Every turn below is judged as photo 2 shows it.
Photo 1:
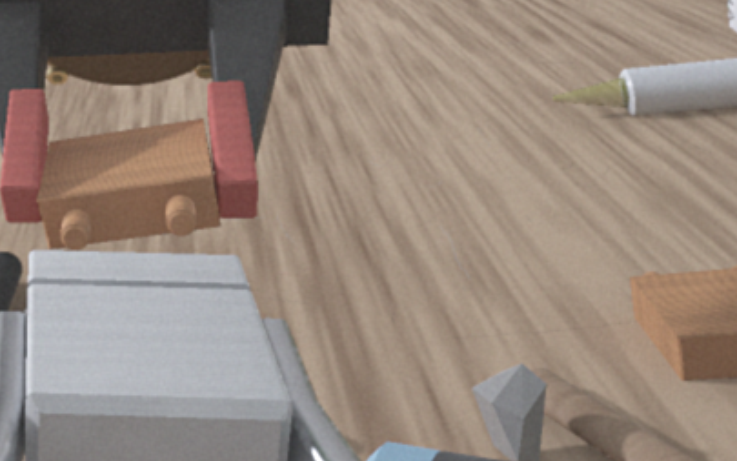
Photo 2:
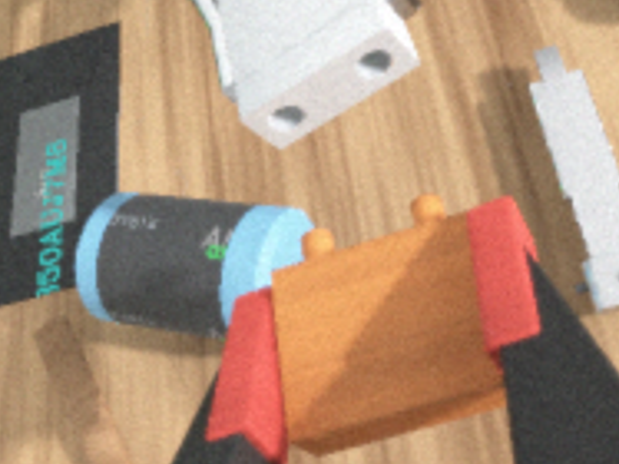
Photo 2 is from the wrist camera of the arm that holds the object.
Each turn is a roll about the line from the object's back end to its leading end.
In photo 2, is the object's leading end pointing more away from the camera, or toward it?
away
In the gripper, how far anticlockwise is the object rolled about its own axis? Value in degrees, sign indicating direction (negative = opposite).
-7
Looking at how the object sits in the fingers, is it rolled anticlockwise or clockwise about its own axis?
clockwise
